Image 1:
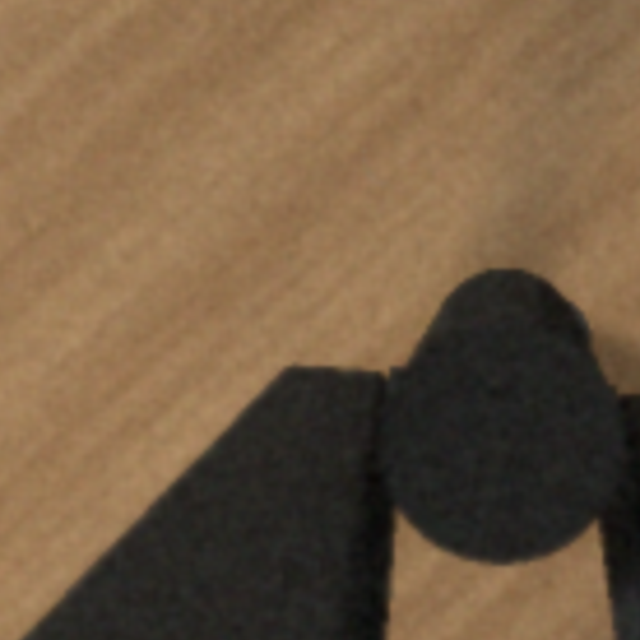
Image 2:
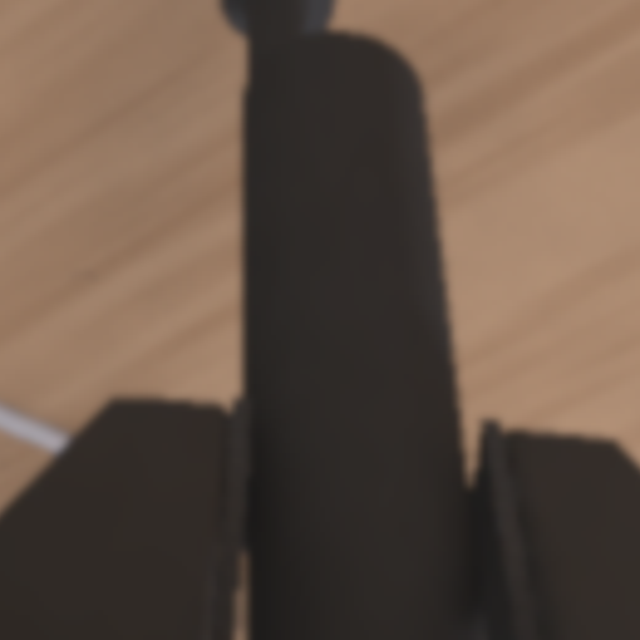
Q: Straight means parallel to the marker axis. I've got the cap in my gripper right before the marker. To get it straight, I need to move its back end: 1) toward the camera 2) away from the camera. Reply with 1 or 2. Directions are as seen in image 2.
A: 2

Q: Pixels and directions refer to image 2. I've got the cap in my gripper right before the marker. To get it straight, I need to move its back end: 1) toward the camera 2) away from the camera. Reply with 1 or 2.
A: 2

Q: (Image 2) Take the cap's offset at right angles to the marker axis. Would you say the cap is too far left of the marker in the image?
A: No

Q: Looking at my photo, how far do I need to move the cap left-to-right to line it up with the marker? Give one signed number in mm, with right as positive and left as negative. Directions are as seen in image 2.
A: -4.5 mm

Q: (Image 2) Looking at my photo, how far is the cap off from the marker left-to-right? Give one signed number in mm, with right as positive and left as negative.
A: +4.5 mm

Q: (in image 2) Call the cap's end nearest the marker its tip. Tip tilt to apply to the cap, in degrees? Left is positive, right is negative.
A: -5°

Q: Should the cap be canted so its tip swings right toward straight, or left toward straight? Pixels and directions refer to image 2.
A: Right
